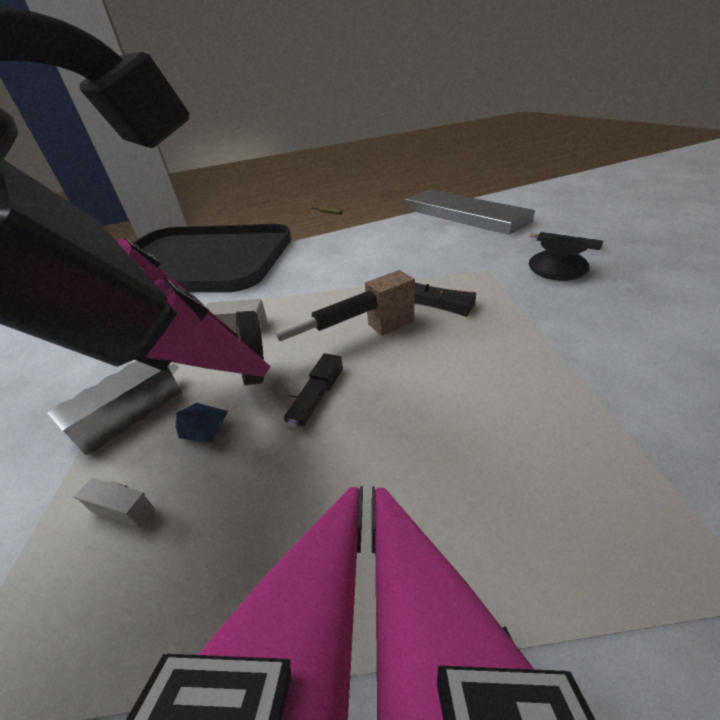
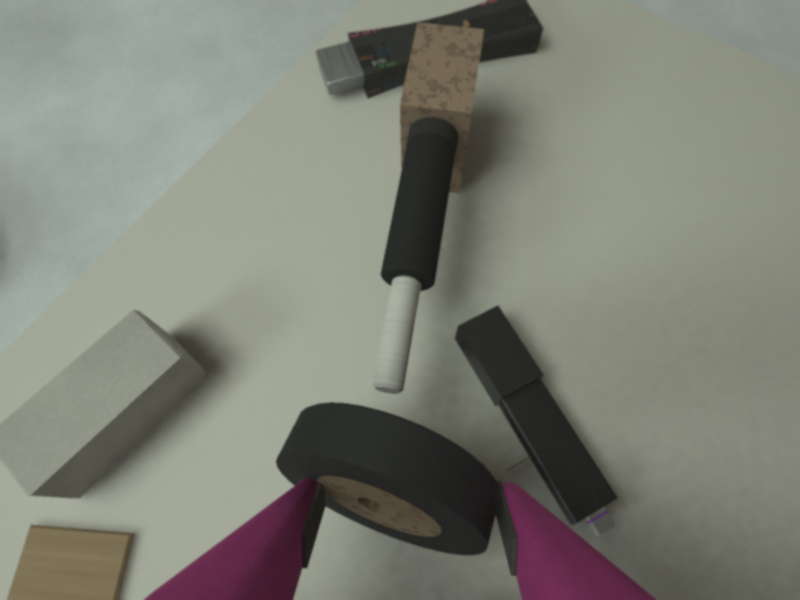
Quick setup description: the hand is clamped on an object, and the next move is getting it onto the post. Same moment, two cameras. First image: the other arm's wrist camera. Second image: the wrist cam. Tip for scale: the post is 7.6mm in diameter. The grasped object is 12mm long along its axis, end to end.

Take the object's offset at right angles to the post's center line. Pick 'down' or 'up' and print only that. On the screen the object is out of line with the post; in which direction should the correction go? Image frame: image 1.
up
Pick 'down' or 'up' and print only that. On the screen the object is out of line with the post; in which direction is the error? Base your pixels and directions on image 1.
down
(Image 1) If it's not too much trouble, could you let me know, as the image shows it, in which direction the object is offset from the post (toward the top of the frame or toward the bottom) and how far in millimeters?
Toward the bottom of the frame, 1.8 mm
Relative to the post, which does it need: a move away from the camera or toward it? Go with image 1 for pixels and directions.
away
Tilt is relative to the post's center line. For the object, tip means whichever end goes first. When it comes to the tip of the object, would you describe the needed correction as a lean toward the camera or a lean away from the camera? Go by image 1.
Away
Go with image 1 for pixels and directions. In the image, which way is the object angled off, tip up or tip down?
Tip down
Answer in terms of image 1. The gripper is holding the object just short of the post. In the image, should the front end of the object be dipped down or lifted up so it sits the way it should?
up
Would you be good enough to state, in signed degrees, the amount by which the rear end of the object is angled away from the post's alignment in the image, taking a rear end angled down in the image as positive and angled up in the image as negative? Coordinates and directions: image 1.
-17°
